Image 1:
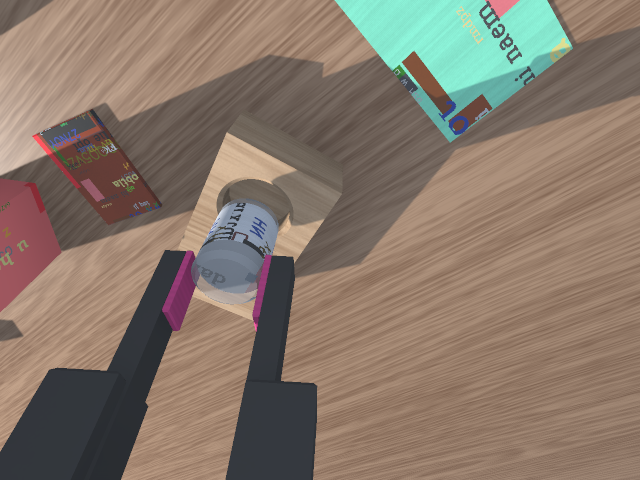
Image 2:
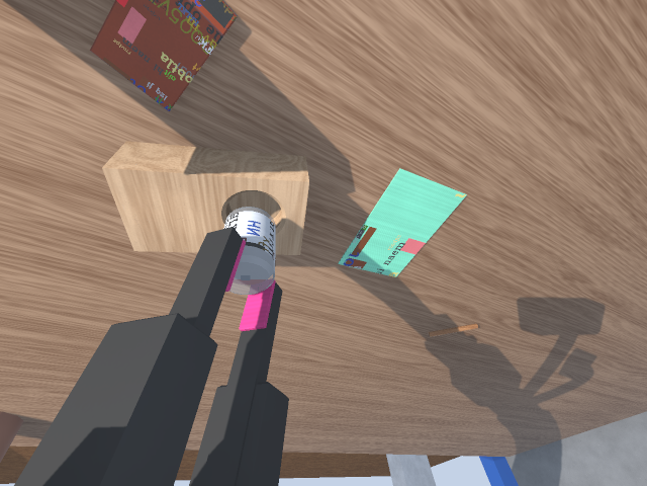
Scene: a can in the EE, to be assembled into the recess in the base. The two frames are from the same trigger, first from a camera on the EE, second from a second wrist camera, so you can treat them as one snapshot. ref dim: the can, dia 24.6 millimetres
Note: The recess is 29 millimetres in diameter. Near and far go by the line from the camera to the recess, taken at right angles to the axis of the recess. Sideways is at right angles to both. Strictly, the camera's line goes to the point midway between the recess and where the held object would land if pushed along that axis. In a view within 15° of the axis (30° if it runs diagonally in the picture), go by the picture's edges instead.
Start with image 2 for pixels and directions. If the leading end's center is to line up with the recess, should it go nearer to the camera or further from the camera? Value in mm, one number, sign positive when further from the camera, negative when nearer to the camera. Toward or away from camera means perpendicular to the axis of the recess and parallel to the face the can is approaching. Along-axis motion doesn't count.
0.3
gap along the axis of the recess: 6.6 mm
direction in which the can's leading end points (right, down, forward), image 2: [-0.11, -0.67, 0.73]
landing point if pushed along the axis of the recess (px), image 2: (252, 216)
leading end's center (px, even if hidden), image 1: (249, 221)
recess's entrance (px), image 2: (254, 217)
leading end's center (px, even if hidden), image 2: (251, 224)
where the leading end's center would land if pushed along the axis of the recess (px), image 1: (253, 213)
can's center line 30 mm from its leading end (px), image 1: (231, 269)
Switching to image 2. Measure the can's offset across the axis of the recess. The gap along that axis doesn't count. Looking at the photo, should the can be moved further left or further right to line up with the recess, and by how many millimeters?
Further right, 1.2 mm
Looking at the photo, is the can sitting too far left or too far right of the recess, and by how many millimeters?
Too far left, 1.2 mm
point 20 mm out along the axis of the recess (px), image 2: (251, 242)
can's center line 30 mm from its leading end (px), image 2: (246, 267)
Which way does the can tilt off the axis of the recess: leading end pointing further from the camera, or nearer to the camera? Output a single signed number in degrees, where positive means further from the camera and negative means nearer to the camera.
0.0
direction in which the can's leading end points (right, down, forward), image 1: [0.05, -0.59, 0.81]
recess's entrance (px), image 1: (255, 211)
